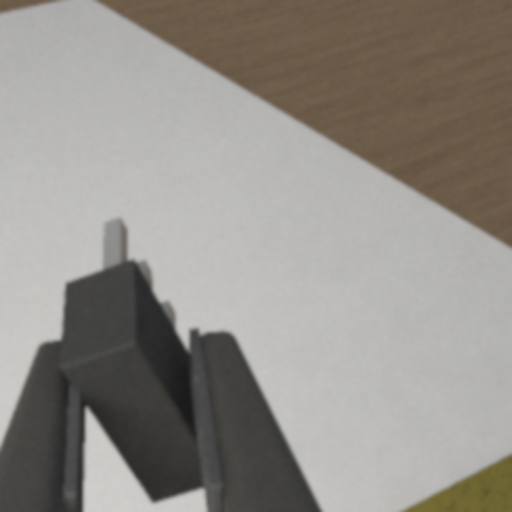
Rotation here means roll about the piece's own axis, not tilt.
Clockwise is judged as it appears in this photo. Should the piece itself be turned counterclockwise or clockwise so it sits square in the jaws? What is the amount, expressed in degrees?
clockwise, 22 deg
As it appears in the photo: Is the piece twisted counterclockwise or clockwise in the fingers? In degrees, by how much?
counterclockwise, 22 deg
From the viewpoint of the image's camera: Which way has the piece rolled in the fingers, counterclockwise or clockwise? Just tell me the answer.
counterclockwise
